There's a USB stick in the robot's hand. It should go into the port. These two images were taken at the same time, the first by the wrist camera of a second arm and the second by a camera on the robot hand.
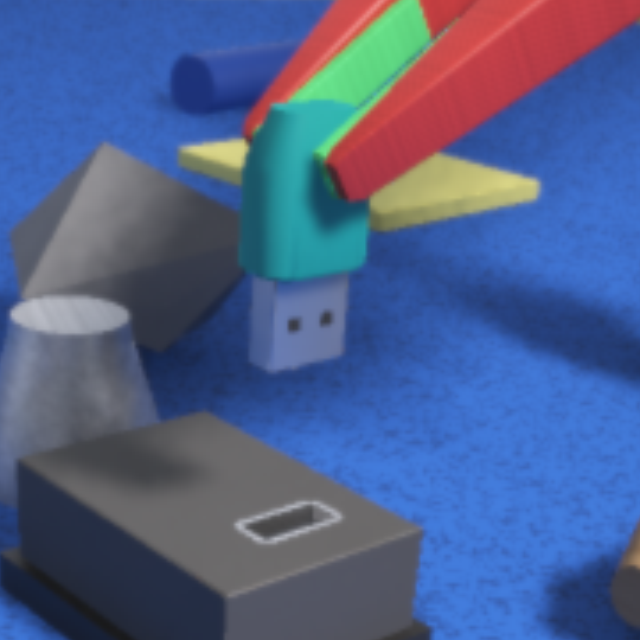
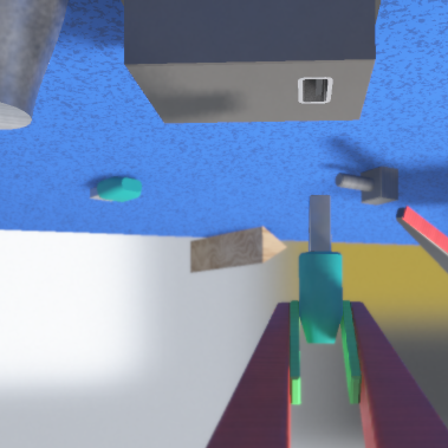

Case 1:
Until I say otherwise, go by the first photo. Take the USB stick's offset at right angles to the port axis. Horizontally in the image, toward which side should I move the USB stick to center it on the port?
The right.
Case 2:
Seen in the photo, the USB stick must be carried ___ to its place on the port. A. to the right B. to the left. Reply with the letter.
A
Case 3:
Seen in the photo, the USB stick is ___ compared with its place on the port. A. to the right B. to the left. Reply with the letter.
B
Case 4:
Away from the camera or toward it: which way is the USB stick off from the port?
toward
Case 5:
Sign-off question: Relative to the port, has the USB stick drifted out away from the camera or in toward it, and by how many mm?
In toward the camera, 1.5 mm
